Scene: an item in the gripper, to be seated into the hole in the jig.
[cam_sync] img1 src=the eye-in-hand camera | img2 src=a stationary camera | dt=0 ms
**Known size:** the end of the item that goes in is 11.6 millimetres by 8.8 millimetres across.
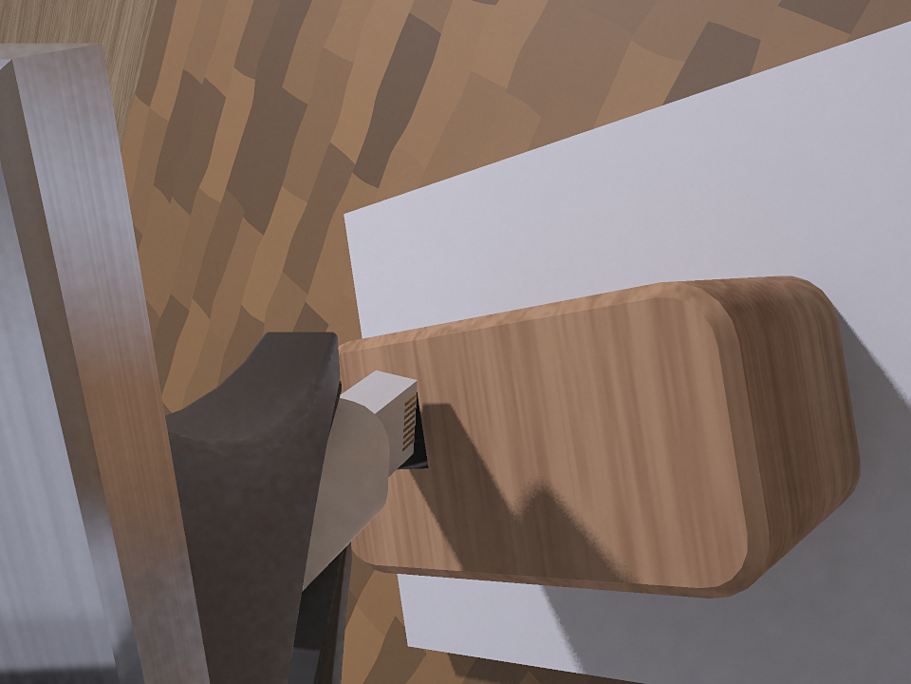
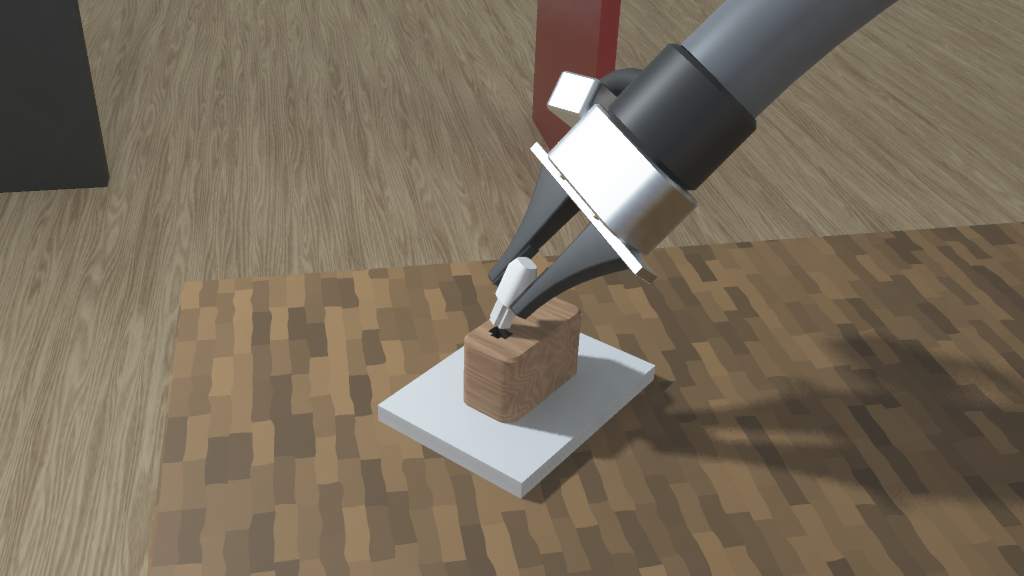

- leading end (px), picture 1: (395, 411)
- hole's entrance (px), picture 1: (404, 428)
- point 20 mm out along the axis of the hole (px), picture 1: (300, 453)
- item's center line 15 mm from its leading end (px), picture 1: (342, 455)
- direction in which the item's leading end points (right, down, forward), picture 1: [0.39, -0.30, 0.87]
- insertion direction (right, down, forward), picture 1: [0.63, -0.08, 0.77]
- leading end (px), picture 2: (499, 322)
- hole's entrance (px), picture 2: (500, 332)
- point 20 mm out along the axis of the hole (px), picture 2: (501, 301)
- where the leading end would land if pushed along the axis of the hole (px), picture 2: (499, 328)
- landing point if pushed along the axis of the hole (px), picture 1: (414, 407)

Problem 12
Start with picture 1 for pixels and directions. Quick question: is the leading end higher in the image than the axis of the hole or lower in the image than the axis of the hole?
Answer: higher

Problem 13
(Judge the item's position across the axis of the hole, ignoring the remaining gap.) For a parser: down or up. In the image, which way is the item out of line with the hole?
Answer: up

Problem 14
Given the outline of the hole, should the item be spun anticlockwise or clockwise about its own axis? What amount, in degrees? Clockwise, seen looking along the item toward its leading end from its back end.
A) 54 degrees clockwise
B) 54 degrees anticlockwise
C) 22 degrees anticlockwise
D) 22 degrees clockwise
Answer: C

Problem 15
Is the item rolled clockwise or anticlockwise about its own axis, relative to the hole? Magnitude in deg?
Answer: clockwise, 22 degrees

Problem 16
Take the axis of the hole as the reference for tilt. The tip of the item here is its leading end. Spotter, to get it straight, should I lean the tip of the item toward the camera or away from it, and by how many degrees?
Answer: Toward the camera, 12°

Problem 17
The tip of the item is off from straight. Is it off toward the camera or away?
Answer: away

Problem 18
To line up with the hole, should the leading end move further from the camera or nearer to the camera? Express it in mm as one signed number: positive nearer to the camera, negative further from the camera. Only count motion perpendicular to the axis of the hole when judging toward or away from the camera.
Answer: -2.8

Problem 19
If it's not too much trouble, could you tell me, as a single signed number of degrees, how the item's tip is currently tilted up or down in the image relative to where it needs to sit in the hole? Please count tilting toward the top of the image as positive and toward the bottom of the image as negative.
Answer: +16°

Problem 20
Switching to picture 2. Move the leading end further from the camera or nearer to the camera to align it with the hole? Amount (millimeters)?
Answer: nearer, 3.8 mm

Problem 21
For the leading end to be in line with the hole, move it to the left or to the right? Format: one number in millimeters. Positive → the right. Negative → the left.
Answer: 0.9

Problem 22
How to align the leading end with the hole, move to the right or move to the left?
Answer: right
